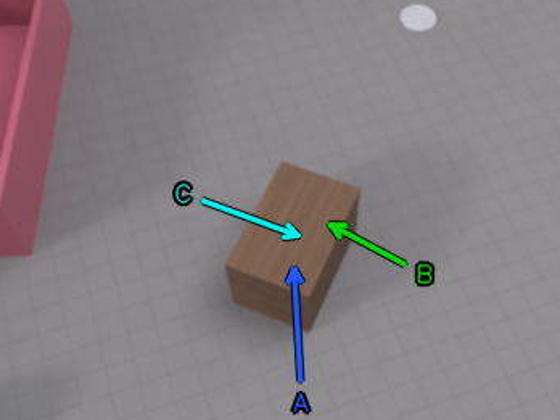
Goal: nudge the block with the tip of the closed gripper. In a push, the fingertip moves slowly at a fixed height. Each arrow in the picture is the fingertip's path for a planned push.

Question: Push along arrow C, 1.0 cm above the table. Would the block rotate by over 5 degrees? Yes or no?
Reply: Yes
